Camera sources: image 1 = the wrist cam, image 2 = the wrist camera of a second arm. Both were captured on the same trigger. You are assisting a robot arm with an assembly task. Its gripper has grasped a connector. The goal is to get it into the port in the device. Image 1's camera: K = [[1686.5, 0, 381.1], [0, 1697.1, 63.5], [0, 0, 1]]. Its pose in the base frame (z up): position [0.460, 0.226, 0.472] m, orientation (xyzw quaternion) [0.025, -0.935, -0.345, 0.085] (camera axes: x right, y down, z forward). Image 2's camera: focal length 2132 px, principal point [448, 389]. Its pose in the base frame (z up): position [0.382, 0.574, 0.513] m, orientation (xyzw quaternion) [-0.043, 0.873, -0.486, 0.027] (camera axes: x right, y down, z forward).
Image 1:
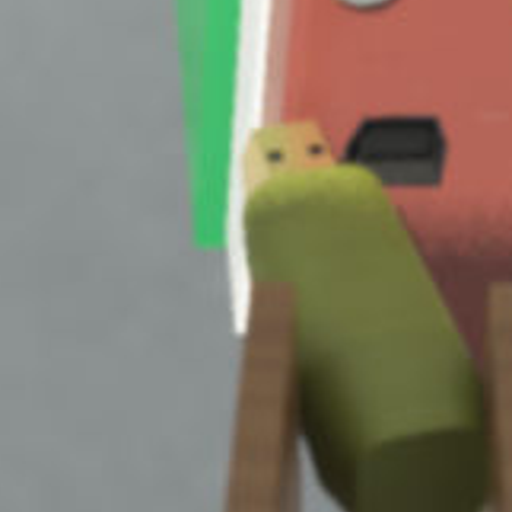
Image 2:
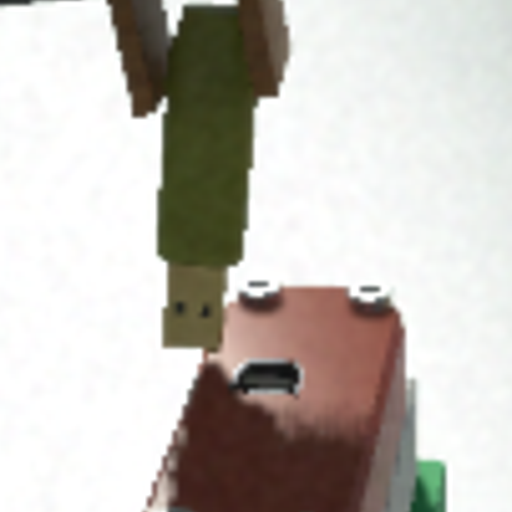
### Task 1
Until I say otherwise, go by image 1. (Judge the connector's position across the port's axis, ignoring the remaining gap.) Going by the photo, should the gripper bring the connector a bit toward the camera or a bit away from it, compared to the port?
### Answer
A bit away from the camera, 4.7 mm.
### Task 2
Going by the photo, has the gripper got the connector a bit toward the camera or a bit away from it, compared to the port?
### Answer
A bit toward the camera, 4.7 mm.
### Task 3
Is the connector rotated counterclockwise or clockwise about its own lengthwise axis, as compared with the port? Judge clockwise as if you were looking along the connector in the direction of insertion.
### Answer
counterclockwise
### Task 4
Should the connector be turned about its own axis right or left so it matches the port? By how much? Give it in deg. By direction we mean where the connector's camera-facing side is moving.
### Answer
right, 5°
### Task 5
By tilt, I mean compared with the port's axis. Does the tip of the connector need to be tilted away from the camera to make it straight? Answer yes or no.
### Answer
no
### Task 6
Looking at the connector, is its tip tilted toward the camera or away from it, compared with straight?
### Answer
away
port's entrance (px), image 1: [395, 152]
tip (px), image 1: [284, 159]
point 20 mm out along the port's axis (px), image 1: [431, 319]
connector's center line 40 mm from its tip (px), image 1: [402, 437]
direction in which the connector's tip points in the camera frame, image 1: [-0.25, -0.42, 0.88]
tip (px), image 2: [193, 343]
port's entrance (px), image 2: [268, 376]
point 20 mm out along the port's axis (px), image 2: [260, 244]
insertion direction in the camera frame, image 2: [0.01, 0.85, 0.53]
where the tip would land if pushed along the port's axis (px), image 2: [194, 363]
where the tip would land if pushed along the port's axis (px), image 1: [281, 135]
